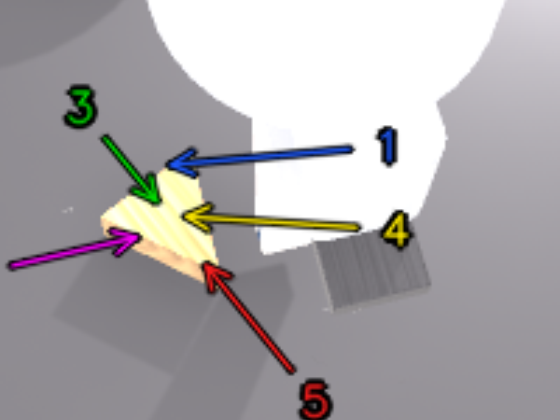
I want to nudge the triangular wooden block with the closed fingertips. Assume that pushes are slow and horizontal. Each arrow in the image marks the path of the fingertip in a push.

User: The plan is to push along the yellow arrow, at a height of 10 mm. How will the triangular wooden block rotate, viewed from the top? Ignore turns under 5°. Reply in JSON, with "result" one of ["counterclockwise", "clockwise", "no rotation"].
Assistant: {"result": "no rotation"}
